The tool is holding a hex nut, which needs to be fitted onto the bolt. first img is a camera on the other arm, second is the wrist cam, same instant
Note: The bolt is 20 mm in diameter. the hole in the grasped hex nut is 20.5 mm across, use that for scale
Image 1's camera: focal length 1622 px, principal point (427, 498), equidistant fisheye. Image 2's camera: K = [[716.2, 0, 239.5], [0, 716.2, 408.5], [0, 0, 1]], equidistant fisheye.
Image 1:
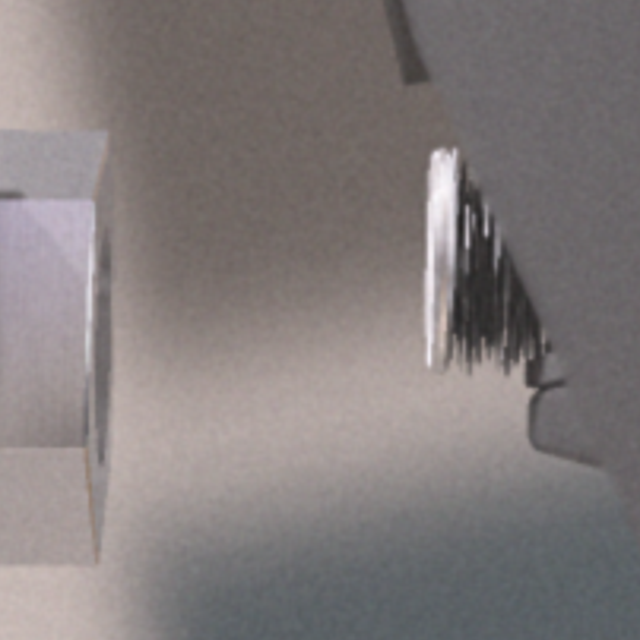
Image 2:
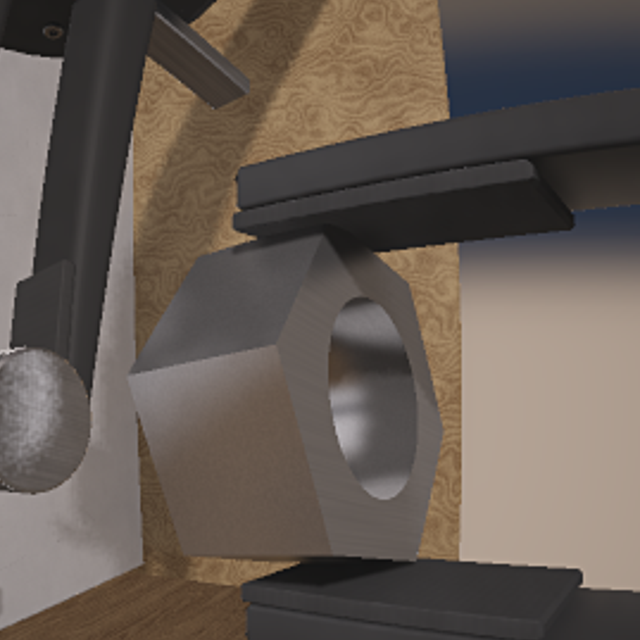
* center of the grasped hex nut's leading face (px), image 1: (103, 346)
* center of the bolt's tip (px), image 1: (430, 262)
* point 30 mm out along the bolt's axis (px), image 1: (77, 261)
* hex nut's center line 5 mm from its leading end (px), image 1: (44, 345)
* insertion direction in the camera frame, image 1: [1.00, 0.01, 0.03]
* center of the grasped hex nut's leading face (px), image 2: (241, 416)
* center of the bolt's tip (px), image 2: (39, 420)
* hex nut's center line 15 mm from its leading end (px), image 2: (360, 399)
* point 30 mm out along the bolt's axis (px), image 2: (218, 418)
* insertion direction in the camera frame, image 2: [-0.80, 0.02, 0.60]
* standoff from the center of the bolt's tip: 27.3 mm
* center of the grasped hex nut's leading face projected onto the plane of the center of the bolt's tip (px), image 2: (83, 418)
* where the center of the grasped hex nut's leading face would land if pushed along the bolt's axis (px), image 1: (430, 348)
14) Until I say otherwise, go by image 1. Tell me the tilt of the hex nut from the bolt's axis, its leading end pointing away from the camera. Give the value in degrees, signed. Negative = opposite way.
6
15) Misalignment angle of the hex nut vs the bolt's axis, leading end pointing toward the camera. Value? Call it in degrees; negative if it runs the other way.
-6
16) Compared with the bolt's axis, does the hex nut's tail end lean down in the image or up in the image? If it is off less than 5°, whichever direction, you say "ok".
ok
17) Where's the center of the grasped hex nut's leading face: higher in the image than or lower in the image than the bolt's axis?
lower
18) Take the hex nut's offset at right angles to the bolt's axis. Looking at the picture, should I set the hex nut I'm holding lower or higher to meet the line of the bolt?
higher
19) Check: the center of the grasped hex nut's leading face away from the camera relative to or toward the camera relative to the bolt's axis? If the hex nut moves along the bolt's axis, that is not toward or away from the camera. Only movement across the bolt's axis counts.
toward
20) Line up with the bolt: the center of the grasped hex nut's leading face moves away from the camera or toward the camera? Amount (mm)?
away, 2.7 mm
